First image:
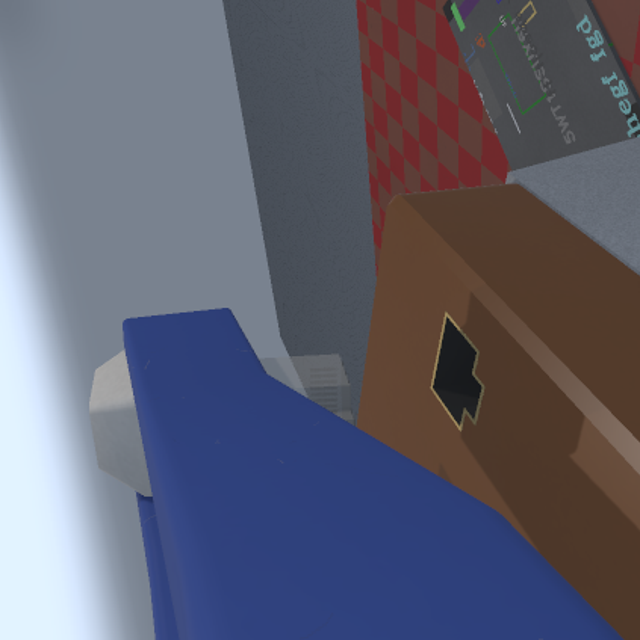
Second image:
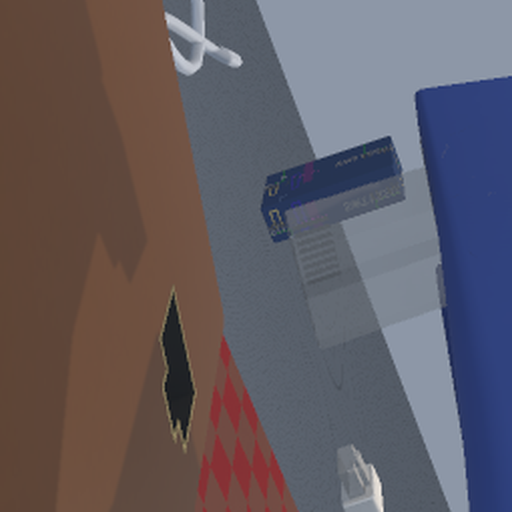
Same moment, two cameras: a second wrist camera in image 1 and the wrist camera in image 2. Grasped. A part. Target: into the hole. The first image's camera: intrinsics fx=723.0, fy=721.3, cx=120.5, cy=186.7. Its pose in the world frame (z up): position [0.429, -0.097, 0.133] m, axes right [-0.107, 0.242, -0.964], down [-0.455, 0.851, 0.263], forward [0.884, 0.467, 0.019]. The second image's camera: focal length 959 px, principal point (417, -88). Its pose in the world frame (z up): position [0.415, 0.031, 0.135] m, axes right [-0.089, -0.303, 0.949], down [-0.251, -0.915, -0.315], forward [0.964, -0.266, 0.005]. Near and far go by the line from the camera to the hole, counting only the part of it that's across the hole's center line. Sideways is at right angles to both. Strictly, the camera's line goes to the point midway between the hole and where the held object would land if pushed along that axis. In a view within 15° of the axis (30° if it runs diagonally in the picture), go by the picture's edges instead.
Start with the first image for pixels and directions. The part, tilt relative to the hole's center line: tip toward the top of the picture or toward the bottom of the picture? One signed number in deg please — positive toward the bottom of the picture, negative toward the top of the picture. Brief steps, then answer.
Tip at (346, 406)
30 mm back along its center line: (117, 417)
If it were straight, that would be at (115, 433)
The difference has a component of 16.0 px toward the top of the picture
At about 8.06 px/mm, that's 16.0 / 8.06 = 2.0 mm
Its rear end leans asin(2.0 / 30) = 4° that way, so its tip points toward the bottom of the picture
Answer: 4

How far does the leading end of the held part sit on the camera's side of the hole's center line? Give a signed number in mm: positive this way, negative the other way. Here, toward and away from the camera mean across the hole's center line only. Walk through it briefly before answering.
The first image: tip at (346, 406), hole at (453, 371)
The second image: tip at (300, 280), hole at (178, 367)
Let g be the gap along the axis, d the offset away from the first image's camera, and s the offset downward in the first image
s ≈ 2.7 mm
In the first image it looks 13.6 mm out along the axis: 0.89 g + 0.45 d - 0.01 s = 13.6
In the second image it looks -5.9 mm across the axis (down is positive): -0.99 d - 0.1 s = -5.9
Solving: g = 12.4 mm, d = 5.7 mm
Answer: -5.7

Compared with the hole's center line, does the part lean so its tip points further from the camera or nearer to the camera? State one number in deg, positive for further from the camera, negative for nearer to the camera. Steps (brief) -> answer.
If it were straight, the part would be seen about 71° from end-on
It's seen about 81° from end-on
Its rear end leans 81 - 71 = 10° further from the camera, so its tip points nearer to the camera
Answer: -10

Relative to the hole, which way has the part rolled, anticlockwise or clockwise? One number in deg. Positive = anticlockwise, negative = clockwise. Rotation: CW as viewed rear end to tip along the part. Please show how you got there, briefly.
Across its tip, its midline runs from (345, 369) to (346, 442)
Matched to the hole, that would run from (346, 372) to (345, 438)
So it's rolled about 6° anticlockwise
Answer: 6

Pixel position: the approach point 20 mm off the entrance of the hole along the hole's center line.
(296, 389)

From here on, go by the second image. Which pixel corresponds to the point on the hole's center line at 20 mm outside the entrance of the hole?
(388, 333)

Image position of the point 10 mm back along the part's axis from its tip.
(400, 247)

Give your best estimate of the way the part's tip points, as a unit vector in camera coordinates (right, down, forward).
[-0.95, 0.25, -0.20]

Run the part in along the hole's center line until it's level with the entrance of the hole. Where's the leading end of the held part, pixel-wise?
(170, 300)

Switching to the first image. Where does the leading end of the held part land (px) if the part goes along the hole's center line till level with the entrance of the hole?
(438, 395)

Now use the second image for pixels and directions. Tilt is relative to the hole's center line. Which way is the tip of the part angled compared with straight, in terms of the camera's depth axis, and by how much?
Toward the camera, 5°

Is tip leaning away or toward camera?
toward

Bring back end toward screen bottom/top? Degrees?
Toward screen bottom, 10°

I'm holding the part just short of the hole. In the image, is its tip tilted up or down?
Down
